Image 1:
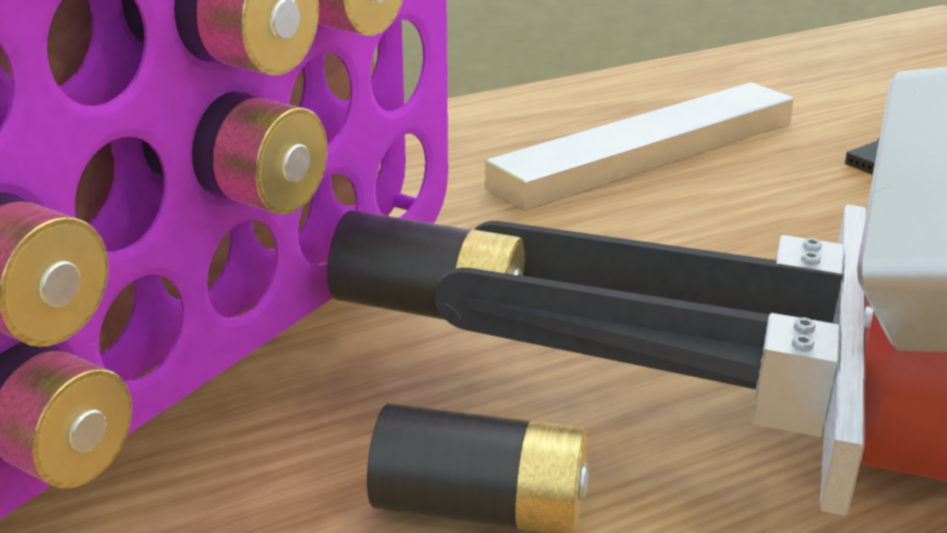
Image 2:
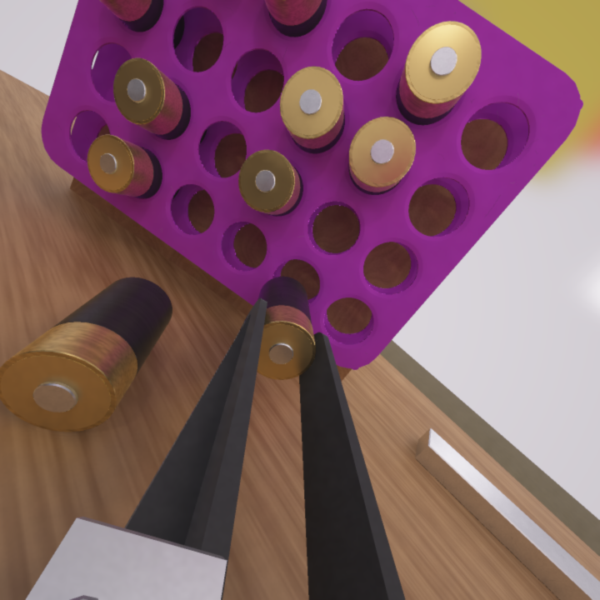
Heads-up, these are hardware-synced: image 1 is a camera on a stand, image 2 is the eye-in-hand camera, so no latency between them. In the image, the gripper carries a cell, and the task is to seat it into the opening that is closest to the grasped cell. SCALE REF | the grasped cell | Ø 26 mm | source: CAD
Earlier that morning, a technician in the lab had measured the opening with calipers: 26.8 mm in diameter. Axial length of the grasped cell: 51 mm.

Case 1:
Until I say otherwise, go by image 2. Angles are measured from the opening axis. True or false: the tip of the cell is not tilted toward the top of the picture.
False

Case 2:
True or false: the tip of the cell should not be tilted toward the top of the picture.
True

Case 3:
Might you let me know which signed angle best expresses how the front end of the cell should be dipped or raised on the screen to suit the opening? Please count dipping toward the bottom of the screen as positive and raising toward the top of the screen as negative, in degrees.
+11°

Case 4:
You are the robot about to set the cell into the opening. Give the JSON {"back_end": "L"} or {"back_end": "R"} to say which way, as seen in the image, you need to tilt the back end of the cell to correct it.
{"back_end": "L"}

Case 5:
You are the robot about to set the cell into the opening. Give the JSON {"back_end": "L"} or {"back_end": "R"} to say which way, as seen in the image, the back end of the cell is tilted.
{"back_end": "R"}

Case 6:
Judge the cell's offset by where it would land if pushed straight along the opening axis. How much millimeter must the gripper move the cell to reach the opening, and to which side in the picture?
5.9 mm to the right

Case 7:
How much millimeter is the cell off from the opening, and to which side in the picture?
5.9 mm to the left

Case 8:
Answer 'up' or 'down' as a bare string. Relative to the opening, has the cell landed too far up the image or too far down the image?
down
